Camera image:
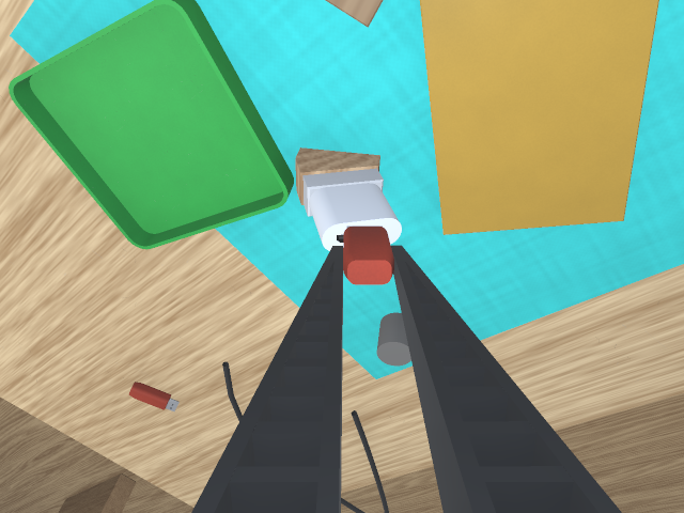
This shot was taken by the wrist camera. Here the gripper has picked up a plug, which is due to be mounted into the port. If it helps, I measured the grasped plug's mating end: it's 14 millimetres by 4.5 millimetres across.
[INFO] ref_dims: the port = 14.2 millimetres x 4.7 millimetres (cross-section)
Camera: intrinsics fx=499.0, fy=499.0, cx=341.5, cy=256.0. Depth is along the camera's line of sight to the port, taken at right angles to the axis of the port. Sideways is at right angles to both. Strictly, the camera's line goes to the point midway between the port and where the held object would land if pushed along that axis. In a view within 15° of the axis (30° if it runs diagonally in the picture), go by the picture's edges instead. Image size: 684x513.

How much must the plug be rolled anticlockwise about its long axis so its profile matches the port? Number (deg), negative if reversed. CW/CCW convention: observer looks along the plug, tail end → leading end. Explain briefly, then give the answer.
Across its leading end, its midline runs from [347, 231] to [382, 231]
Matched to the port, that would run from [347, 231] to [382, 231]
So it's rolled about 0°
Final answer: 0
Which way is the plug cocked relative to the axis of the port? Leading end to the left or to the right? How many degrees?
6° right
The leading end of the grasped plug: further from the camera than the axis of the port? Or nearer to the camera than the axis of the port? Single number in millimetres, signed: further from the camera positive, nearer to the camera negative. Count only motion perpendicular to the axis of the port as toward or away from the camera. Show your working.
Leading end at [364, 231], port at [351, 237]
Gap along the axis ≈ 26.9 mm
Pushed straight in, it lands at [348, 195]
Its miss has a component of 39.5 px nearer to the camera
Scale that way ≈ 1.75 px/mm
Offset = 39.5 / 1.75 = 22.6 mm
Final answer: -22.6
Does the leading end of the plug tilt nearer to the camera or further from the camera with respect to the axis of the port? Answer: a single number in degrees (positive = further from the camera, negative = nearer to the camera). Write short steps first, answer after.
If it were straight, the plug would be seen about 40° from end-on
It's seen about 18° from end-on
Its tail end leans 40 - 18 = 22° nearer to the camera, so its leading end points further from the camera
Final answer: 22
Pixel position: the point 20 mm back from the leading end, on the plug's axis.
[366, 247]
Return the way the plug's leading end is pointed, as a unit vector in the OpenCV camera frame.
[0.01, -0.35, 0.94]
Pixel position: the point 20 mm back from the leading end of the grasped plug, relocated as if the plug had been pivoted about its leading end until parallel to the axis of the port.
[379, 262]
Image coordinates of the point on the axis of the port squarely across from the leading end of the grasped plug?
[366, 274]
